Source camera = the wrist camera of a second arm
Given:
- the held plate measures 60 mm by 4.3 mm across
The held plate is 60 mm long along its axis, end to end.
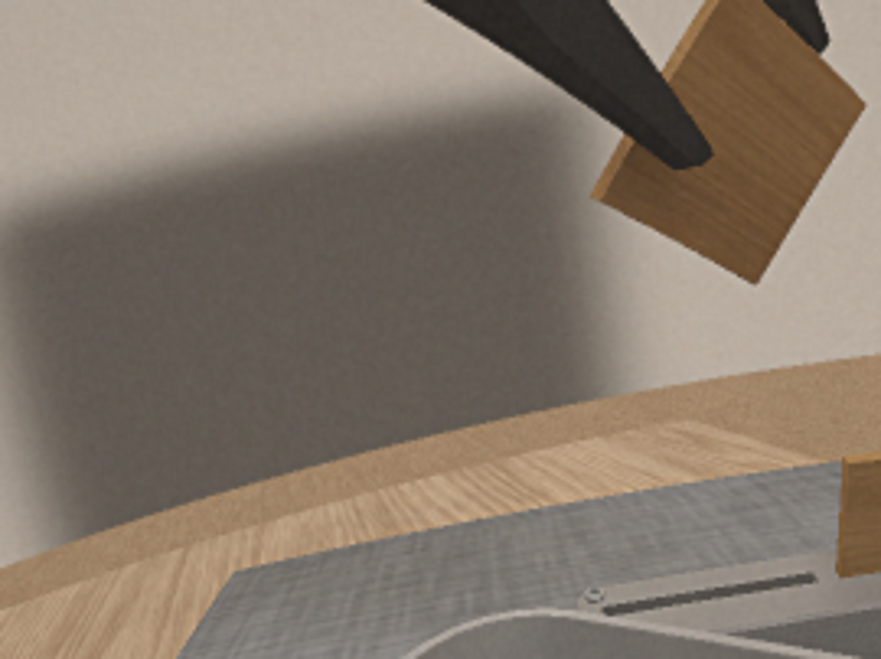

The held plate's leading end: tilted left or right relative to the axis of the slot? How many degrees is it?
left, 32 degrees
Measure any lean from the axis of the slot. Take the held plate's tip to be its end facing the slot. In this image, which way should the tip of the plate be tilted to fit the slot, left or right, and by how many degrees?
Right, 32 degrees
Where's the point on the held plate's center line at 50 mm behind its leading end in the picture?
[782, 75]
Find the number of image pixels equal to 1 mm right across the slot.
3.6
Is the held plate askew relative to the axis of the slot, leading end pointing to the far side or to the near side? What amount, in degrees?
near side, 13 degrees
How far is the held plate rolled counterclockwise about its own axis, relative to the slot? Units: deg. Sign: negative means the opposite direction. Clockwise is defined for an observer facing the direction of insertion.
29
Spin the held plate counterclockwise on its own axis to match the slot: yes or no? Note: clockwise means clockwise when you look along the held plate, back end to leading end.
no
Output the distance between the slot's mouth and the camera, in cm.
23.1 cm
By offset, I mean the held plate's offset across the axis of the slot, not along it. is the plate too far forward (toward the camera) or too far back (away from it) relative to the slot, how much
too far back, 19.0 mm
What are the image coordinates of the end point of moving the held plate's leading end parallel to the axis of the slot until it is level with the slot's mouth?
[698, 556]
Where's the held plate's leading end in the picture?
[681, 244]
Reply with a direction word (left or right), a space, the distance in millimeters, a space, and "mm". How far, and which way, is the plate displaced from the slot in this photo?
left 3.4 mm
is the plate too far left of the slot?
yes
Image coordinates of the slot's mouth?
[711, 593]
